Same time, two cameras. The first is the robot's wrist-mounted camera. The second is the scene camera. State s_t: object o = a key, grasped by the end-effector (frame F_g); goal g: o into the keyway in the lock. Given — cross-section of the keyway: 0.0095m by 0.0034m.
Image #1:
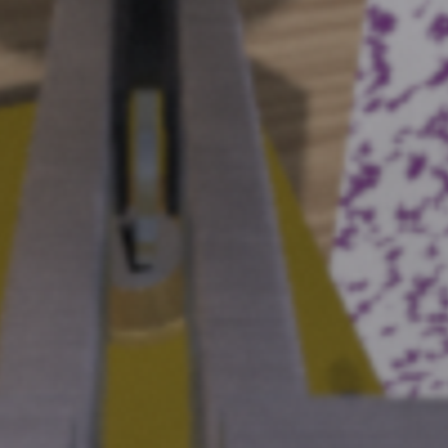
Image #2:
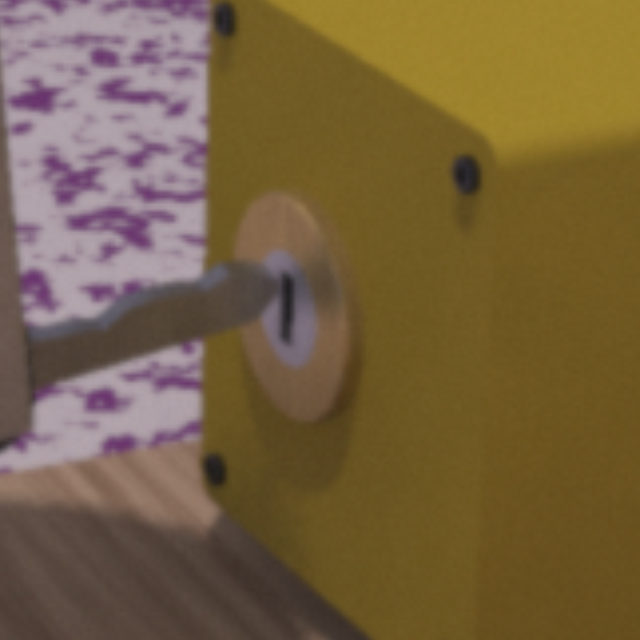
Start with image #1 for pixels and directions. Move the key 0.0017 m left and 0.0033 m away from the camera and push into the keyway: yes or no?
No. Tilt the key's tail end 3° left and 10° towards the camera, pivoting on its leading end. Turn it 13° counterclockwise, as seen from its tail end. Then make that move, and push it straight in.

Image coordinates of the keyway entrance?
[134, 246]

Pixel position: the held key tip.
[146, 257]

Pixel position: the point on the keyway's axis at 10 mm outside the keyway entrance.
[130, 200]

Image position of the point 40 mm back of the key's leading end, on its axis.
[145, 16]

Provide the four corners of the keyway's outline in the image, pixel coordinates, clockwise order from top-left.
[116, 223], [138, 219], [152, 269], [129, 274]

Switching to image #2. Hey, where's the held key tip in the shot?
[273, 280]

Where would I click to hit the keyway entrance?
[287, 308]

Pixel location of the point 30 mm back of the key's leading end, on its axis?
[48, 350]

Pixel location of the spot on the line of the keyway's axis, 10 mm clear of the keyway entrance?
[215, 322]

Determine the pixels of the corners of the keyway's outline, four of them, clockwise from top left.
[281, 268], [294, 278], [292, 348], [279, 338]

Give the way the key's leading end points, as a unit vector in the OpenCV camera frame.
[0.92, -0.29, 0.25]

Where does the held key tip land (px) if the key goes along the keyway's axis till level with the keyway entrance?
[283, 278]

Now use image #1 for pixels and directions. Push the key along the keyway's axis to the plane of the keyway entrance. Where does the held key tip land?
[147, 264]
